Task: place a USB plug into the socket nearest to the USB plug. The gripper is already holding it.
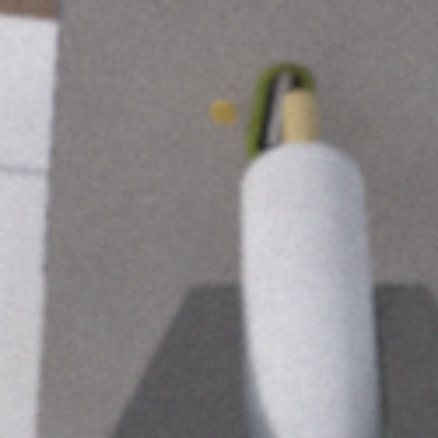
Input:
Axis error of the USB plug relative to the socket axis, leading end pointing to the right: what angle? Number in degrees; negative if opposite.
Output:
0
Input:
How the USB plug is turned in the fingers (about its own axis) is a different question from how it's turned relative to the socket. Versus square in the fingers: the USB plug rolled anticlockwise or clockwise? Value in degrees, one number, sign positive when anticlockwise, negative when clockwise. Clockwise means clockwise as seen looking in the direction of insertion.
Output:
2
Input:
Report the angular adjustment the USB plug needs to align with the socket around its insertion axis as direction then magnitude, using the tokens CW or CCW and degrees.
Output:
CW 10
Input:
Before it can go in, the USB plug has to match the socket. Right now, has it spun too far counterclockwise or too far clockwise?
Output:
counterclockwise
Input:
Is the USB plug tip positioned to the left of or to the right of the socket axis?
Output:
right
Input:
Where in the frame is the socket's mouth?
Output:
[279, 117]
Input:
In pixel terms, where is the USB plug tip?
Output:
[300, 133]
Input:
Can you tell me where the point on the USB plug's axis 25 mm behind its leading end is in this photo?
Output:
[310, 396]
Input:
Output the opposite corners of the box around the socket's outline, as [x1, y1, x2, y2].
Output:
[255, 72, 304, 159]
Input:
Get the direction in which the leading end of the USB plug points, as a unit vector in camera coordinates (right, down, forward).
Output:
[0.02, -0.71, 0.71]
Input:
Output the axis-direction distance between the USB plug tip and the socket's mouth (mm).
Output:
2.7 mm
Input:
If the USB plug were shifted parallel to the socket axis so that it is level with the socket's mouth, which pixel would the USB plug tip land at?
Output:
[299, 109]
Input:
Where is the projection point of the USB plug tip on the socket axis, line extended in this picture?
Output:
[280, 141]
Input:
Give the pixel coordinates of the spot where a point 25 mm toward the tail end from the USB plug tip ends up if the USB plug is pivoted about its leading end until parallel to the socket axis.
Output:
[310, 396]
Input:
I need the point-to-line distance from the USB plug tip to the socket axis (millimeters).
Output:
1.7 mm
